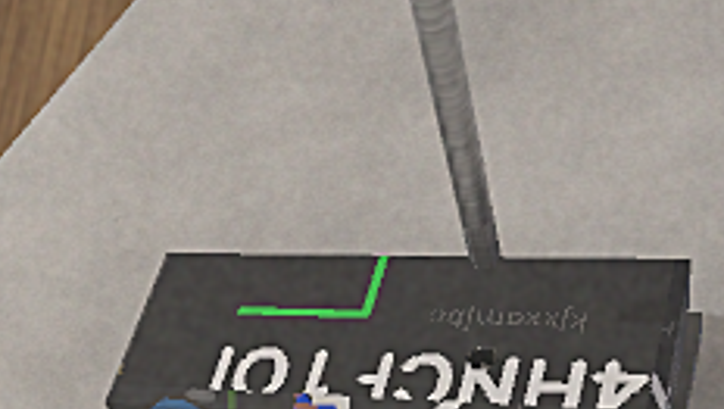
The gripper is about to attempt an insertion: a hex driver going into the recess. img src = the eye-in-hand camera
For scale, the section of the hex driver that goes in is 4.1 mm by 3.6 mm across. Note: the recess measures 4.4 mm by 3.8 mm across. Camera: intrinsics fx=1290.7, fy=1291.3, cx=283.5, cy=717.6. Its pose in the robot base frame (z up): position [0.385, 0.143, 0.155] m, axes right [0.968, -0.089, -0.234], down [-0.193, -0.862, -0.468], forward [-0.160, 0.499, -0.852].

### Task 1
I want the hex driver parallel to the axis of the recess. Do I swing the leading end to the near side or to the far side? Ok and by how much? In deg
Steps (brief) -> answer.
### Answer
If it were straight, the hex driver would be seen about 48° from end-on
It's seen about 31° from end-on
Its top leans 48 - 31 = 17° to the near side, so its leading end points to the far side
=> 17° to the near side
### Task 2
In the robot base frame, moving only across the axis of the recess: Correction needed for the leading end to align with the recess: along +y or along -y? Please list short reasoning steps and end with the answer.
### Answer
Move right ≈ -2.2 mm, along [1.00, -0.07, 0.00]
Move to the far side ≈ -3.5 mm, along [0.07, 1.00, 0.00]
y: -2.2 × -0.07 + -3.5 × 1.0 = -3.3 mm
=> -y
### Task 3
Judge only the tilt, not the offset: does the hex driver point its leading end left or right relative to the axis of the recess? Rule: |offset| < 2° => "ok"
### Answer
Right
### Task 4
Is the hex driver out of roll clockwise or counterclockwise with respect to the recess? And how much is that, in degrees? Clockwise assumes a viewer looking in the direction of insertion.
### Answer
Hard to tell from this view: somewhere between 14° clockwise and 20° counterclockwise. A closer look or another angle would help.
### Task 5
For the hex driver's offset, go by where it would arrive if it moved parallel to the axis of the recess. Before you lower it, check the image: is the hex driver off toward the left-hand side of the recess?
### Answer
No
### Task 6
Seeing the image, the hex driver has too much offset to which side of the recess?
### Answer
The right
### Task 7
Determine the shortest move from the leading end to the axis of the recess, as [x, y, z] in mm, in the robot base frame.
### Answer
[-2.4, -3.3, 0.0]
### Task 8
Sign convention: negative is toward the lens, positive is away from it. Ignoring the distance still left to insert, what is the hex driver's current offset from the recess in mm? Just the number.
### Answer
3.5
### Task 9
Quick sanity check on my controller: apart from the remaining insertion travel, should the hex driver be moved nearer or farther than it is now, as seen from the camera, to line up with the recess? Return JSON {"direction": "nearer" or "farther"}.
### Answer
{"direction": "nearer"}
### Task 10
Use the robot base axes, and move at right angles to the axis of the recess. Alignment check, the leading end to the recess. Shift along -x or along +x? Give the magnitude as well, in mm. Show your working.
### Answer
Move right ≈ -2.2 mm, along [1.00, -0.07, 0.00]
Move to the far side ≈ -3.5 mm, along [0.07, 1.00, 0.00]
x: -2.2 × 1.0 + -3.5 × 0.07 = -2.4 mm
=> 2.4 mm -x
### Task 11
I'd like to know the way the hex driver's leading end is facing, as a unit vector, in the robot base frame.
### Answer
[0.06, 0.29, -0.96]
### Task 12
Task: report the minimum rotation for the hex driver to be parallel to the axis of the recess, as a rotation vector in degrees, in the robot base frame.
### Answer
[-17, 4, 0]
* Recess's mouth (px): (482, 358)
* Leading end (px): (485, 256)
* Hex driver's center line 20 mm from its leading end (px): (466, 165)
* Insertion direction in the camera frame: [0.23, 0.47, 0.85]
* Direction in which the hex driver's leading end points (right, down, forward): [0.26, 0.19, 0.95]
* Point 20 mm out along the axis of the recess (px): (466, 246)
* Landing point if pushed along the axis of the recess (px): (495, 337)
